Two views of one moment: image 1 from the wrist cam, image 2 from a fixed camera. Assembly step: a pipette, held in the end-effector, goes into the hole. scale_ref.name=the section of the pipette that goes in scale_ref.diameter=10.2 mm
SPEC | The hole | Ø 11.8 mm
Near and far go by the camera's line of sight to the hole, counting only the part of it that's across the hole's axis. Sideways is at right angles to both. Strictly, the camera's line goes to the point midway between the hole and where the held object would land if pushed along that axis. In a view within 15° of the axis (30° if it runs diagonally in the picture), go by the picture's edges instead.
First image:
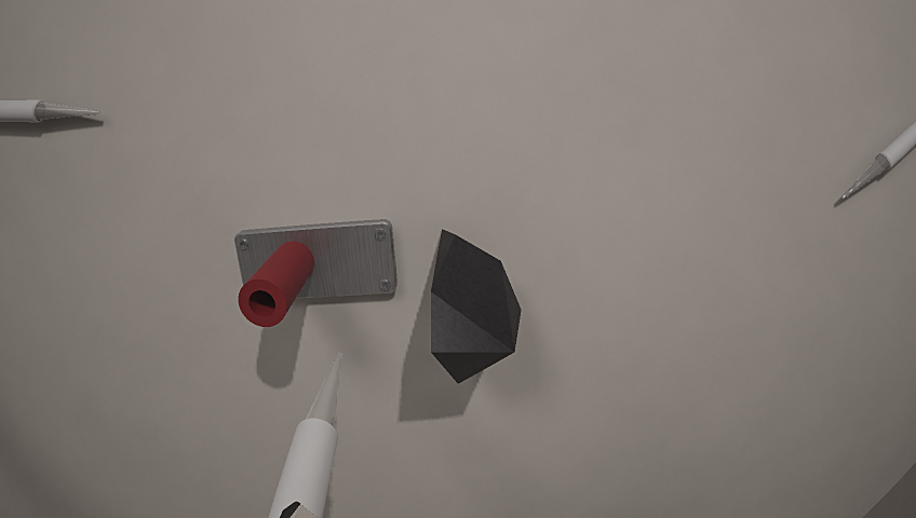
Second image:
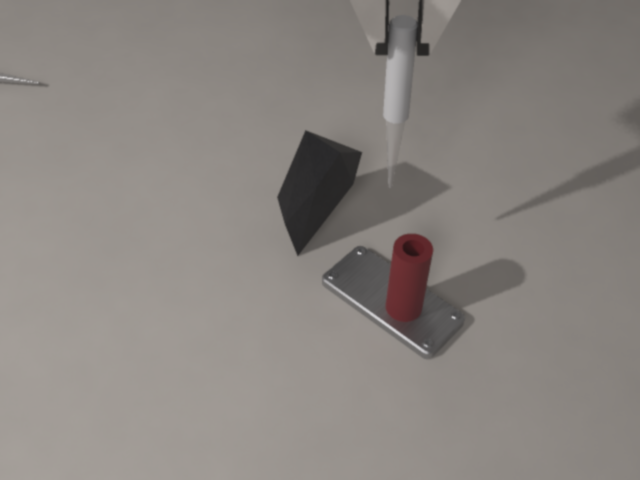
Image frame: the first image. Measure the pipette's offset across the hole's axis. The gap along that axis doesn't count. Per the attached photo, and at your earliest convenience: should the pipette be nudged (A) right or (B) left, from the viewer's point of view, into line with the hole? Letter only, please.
B

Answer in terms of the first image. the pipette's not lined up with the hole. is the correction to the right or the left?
to the left

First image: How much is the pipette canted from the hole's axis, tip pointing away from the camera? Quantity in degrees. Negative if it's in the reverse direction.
1

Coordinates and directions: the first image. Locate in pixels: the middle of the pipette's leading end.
[339, 354]

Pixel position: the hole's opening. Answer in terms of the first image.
[262, 303]

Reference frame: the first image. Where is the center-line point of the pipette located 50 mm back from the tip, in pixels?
[317, 433]

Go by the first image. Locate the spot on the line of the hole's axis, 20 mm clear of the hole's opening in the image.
[245, 325]

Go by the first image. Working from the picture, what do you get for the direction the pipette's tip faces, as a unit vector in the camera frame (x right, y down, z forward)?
[-0.09, -0.32, 0.94]

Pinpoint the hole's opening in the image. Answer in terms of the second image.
[413, 248]

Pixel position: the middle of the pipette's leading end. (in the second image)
[390, 186]

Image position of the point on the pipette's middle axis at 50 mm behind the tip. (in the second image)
[395, 116]

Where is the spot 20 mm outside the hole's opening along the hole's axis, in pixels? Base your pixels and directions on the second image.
[417, 222]

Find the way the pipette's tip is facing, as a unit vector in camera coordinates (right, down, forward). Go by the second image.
[0.00, 0.67, 0.74]

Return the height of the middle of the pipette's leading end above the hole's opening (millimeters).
10.7 mm

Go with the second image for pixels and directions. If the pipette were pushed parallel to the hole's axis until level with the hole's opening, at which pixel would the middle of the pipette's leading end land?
[388, 200]

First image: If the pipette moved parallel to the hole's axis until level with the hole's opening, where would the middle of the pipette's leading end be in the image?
[343, 341]

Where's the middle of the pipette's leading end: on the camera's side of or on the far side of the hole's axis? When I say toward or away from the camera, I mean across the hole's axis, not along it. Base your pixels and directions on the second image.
far side
